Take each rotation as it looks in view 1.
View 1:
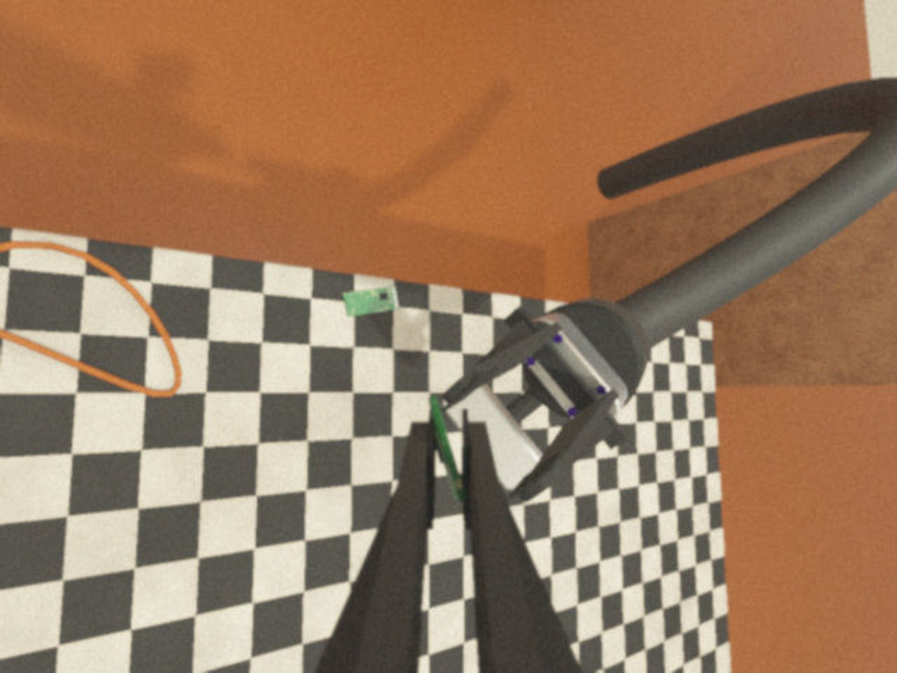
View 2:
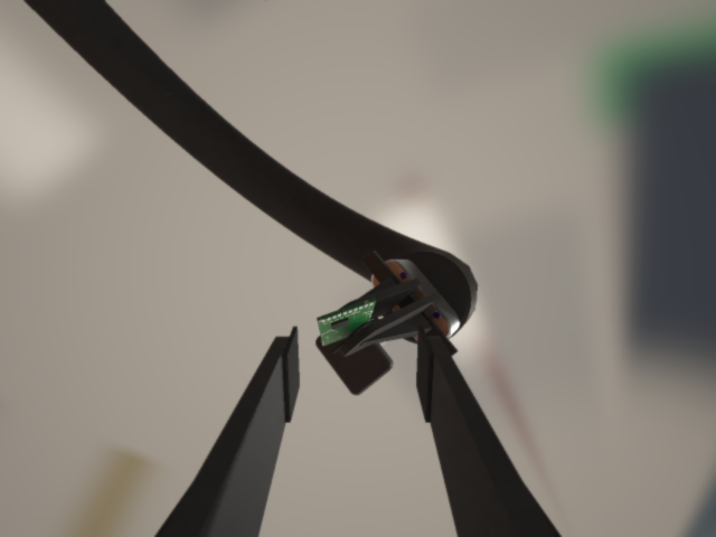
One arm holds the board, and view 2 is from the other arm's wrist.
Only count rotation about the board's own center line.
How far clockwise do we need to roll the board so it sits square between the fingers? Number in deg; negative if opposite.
17

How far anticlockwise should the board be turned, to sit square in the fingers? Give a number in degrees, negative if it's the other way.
-17
